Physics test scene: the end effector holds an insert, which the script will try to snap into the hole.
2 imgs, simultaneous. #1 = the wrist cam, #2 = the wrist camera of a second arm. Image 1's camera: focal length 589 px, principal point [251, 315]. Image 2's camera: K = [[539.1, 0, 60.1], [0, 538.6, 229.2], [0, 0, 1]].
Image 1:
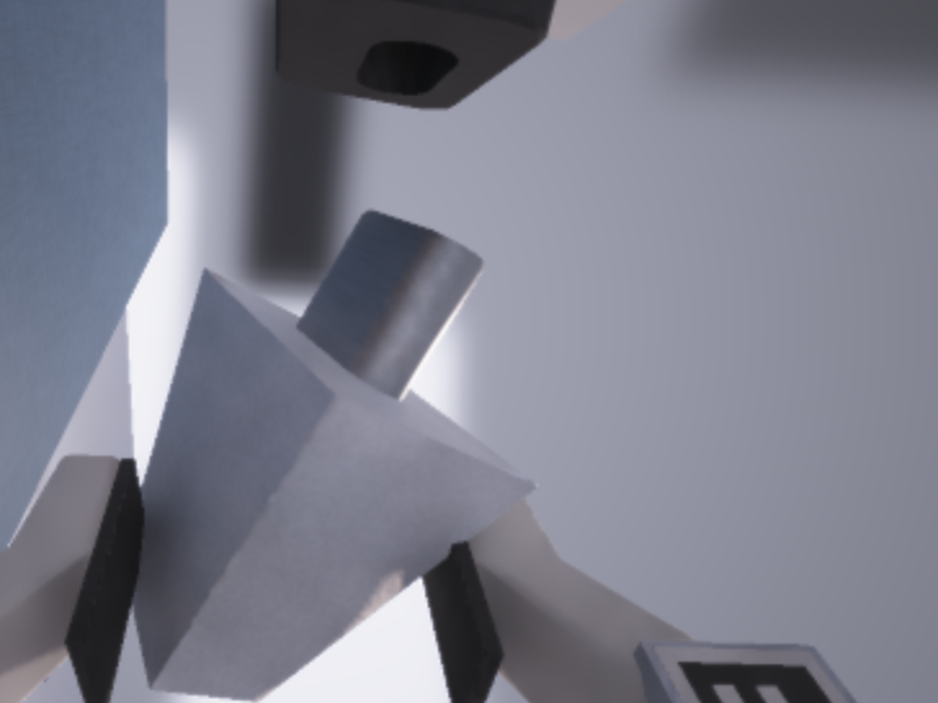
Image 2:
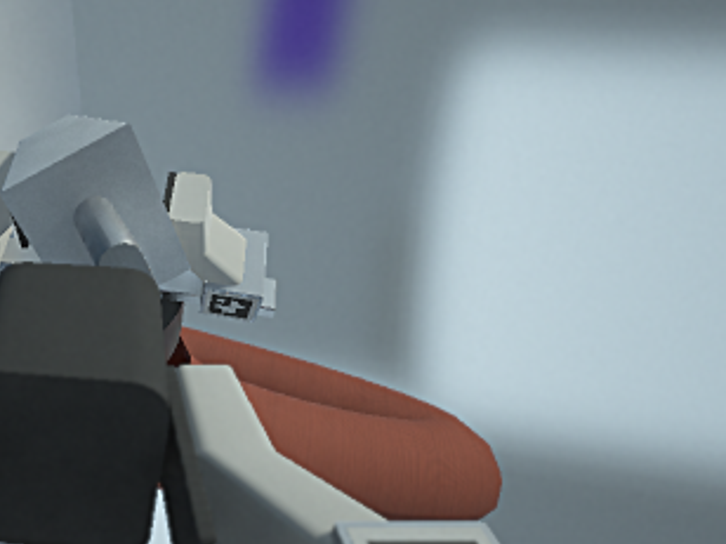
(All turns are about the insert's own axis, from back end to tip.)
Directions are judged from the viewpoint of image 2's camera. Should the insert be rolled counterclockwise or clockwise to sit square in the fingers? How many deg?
clockwise, 26°

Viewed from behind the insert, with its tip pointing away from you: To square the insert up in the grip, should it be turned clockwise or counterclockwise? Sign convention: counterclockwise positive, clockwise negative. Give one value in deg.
+26

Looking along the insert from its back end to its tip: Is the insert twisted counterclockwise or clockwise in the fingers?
clockwise
